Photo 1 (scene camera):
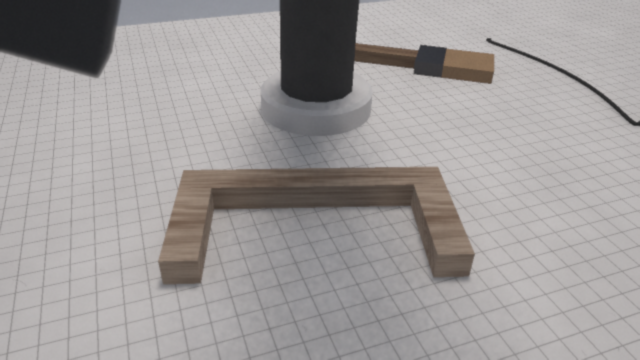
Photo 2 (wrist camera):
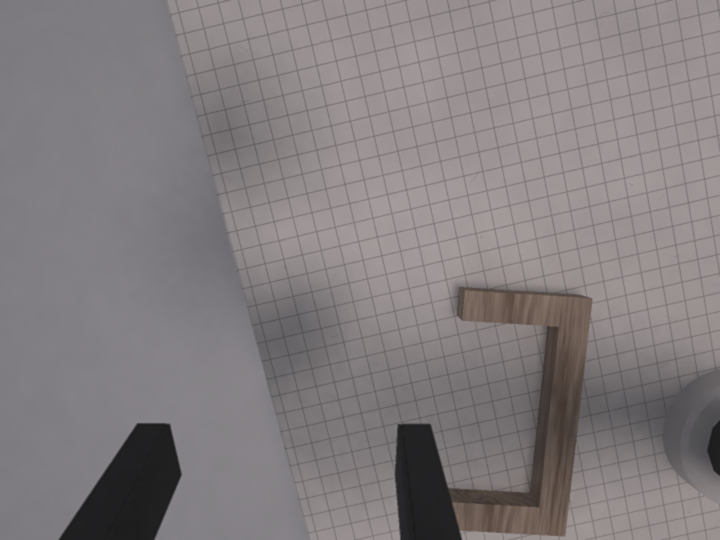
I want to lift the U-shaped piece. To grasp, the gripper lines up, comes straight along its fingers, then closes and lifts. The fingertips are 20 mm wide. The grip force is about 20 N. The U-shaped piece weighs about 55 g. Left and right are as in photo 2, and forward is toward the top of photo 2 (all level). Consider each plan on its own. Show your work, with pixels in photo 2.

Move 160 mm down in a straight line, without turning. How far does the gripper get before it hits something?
Path of the gripper's tip: (286, 449) to (326, 325)
Height above the table: 175 mm to 15 mm
Nothing is in the way.
Answer: All the way

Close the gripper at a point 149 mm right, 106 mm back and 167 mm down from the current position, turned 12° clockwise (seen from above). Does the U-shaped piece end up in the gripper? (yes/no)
Open fingertips: (503, 467) and (591, 485)
Their height above the table: 8 mm
Way in: clear.
The fingers overlap it by 13 mm from their tips.
Width at the pads: 22 mm
Once gripped, the pads press on it head-on.
Weight: about 55 g
Center of mass: (531, 412)
The pads can hold that.
Answer: yes

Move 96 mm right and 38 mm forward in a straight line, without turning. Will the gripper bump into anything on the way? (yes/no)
Path of the gripper's tip: (286, 449) to (631, 317)
Height above the table: 175 mm to 175 mm
Nothing is in the way.
Answer: no

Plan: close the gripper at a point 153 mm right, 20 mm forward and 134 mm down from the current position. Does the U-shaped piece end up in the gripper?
Open fingertips: (535, 301) and (642, 301)
Their height above the table: 41 mm
Way in: clear.
Between the pads: nothing. They close 22 mm short of it.
Answer: No.

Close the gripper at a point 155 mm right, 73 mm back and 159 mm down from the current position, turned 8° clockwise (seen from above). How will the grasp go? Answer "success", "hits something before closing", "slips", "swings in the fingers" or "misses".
Open fingertips: (518, 428) and (611, 442)
Their height above the table: 16 mm
Way in: clear.
The fingers overlap it by 4 mm from their tips.
Width at the pads: 20 mm
Once gripped, the pads press on it about 10° from head-on.
Weight: about 55 g
Center of mass: (531, 412)
The pads can hold that.
Answer: success

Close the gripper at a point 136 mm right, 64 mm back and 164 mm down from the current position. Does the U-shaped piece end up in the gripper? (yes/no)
Open fingertips: (486, 418) and (580, 419)
Their height above the table: 11 mm
Way in: clear.
The fingers overlap it by 9 mm from their tips.
Width at the pads: 19 mm
Once gripped, the pads press on it head-on.
Weight: about 55 g
Center of mass: (531, 412)
The pads can hold that.
Answer: yes
